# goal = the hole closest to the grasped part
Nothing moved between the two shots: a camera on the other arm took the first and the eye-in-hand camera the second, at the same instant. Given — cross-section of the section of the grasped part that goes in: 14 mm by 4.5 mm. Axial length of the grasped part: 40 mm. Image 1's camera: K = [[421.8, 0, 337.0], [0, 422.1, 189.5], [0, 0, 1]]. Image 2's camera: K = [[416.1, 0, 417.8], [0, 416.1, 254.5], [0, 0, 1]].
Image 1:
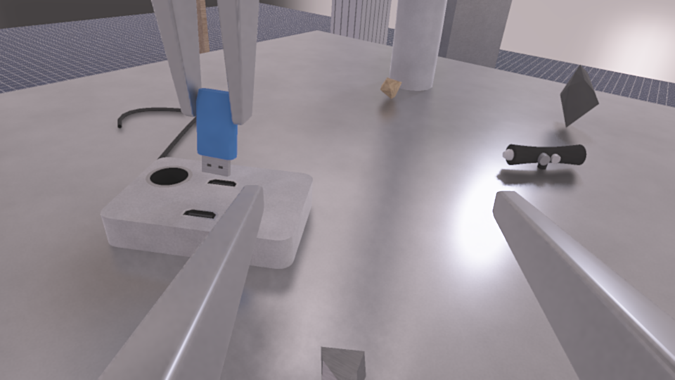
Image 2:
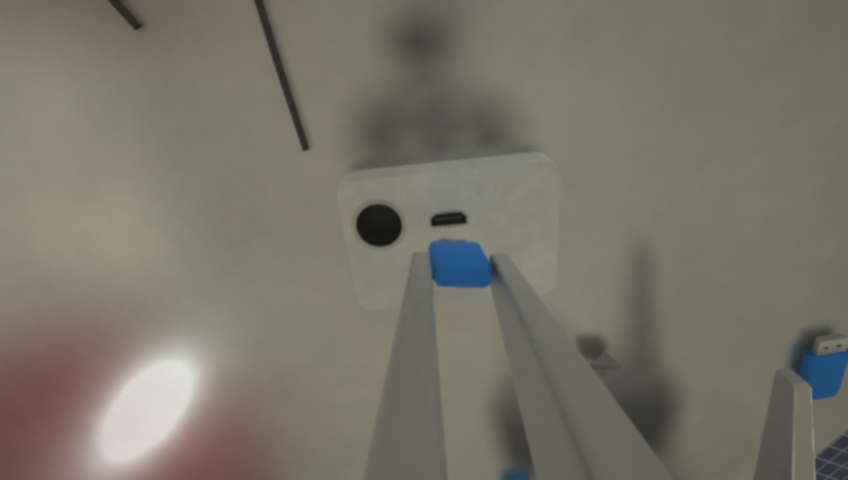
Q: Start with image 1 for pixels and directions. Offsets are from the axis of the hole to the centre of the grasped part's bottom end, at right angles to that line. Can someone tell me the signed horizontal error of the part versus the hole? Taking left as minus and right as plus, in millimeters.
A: -2.3 mm
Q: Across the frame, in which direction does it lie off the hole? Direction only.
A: left
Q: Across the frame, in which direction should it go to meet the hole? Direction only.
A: right
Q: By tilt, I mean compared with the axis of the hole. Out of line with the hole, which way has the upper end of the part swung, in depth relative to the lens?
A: Away from the lens
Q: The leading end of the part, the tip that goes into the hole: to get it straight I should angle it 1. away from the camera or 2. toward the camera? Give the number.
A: 1
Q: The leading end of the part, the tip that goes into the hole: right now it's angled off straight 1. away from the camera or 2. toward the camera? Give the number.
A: 2
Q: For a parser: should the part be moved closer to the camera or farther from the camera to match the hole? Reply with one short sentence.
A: It should be moved farther from the camera.
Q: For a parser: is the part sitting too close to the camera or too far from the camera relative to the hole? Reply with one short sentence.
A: It is too close to the camera.
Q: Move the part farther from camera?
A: Yes
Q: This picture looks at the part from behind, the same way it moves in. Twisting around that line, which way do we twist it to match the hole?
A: Counterclockwise.
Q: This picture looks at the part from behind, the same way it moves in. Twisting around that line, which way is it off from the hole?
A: Clockwise.
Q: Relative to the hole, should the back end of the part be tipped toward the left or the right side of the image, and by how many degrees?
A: Toward the left side, 5 degrees
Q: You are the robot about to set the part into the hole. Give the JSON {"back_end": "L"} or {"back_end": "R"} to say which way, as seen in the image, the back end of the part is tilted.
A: {"back_end": "R"}
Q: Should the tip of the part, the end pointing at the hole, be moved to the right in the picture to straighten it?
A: Yes
